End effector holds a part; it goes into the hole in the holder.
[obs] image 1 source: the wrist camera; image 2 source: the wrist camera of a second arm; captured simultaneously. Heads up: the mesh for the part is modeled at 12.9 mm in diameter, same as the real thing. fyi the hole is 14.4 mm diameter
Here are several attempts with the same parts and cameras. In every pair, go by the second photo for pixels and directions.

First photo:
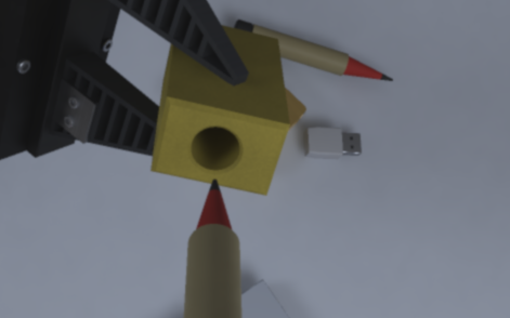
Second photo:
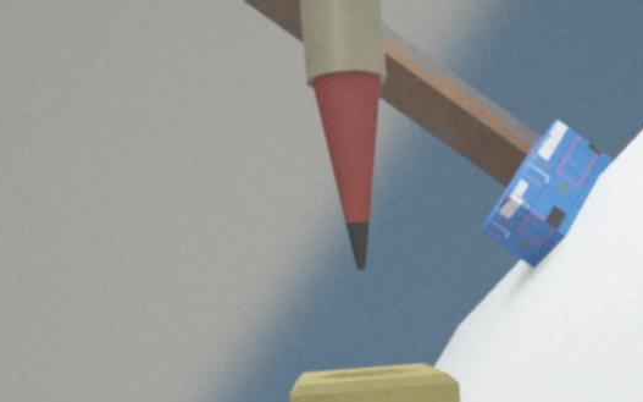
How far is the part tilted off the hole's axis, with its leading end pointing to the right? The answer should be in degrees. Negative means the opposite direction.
0.0
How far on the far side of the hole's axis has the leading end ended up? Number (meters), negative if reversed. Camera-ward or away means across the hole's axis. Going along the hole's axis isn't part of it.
0.0000
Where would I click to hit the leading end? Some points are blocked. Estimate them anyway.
(361, 269)
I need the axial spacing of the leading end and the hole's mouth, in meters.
0.0169

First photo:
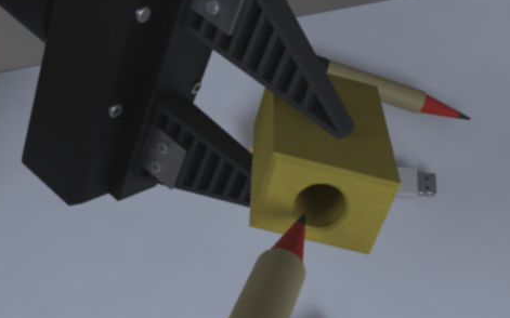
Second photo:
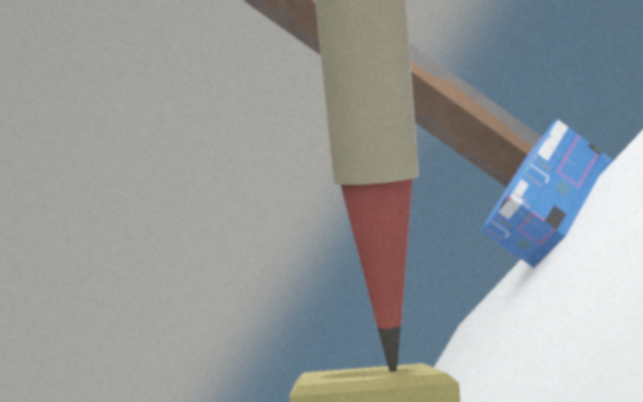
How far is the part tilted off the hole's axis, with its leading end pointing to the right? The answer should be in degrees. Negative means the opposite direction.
0.8
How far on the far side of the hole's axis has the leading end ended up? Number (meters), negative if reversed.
-0.0033
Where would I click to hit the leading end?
(393, 370)
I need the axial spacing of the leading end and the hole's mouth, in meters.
0.0003
